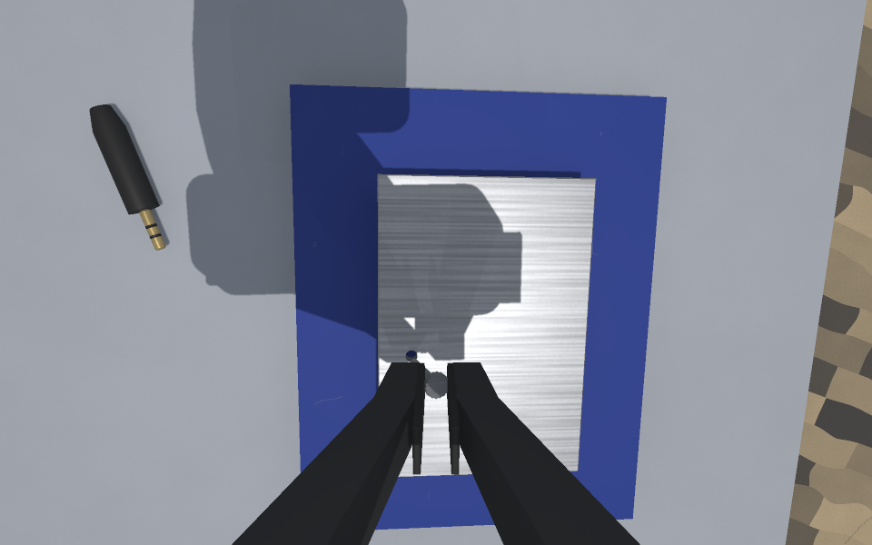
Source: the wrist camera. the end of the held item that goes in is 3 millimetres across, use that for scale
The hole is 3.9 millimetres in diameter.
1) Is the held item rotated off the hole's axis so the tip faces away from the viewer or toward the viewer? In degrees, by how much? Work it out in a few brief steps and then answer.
Tip at (413, 363)
20 mm back along its center line: (437, 386)
If it were straight, that would be at (416, 387)
The difference has a component of 2.6 px away from the viewer
At about 3.49 px/mm, that's 2.6 / 3.49 = 0.7 mm
Its tail end leans asin(0.7 / 20) = 2° that way, so its tip points toward the viewer
Answer: toward, 2°

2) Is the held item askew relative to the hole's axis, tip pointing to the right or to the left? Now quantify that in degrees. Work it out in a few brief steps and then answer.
Tip at (413, 363)
20 mm back along its center line: (437, 386)
If it were straight, that would be at (416, 387)
The difference has a component of 20.9 px to the right
At about 3.67 px/mm, that's 20.9 / 3.67 = 5.7 mm
Its tail end leans asin(5.7 / 20) = 17° that way, so its tip points to the left
Answer: left, 17°
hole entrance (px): (411, 356)
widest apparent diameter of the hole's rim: 12 px
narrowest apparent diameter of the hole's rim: 11 px
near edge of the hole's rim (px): (410, 350)
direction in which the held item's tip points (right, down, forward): [-0.37, -0.15, 0.92]
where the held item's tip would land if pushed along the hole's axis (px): (413, 356)
